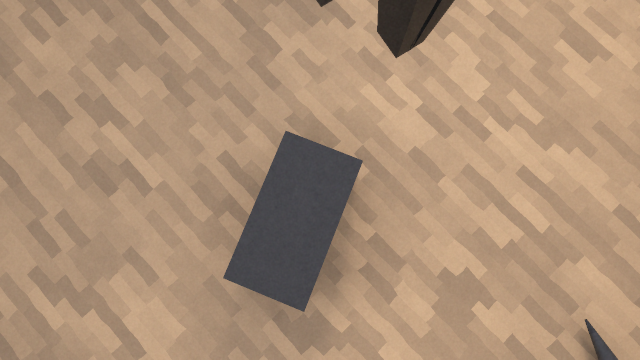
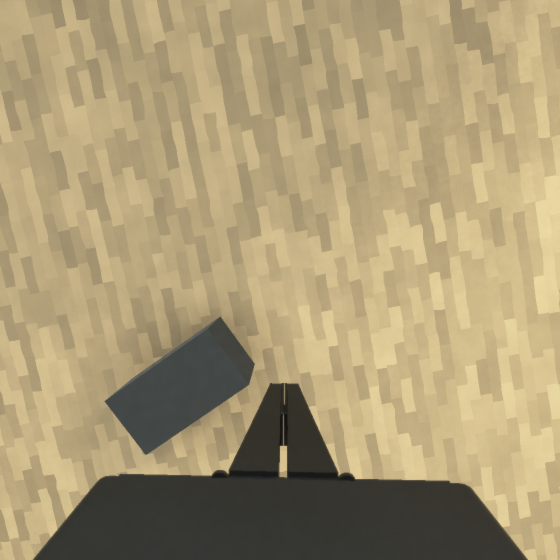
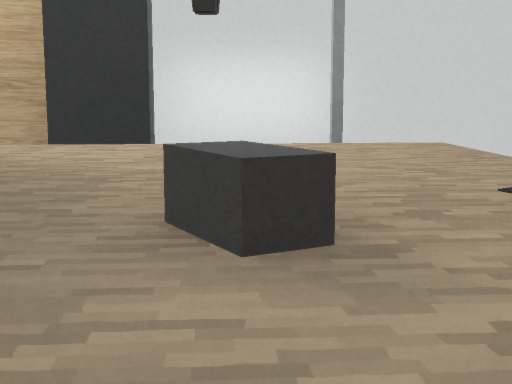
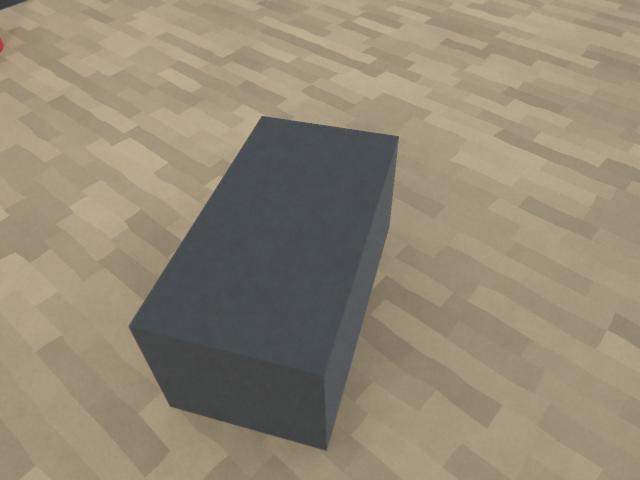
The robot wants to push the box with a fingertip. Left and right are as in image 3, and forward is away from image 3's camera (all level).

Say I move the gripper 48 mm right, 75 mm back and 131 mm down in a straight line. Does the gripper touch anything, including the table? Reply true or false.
true
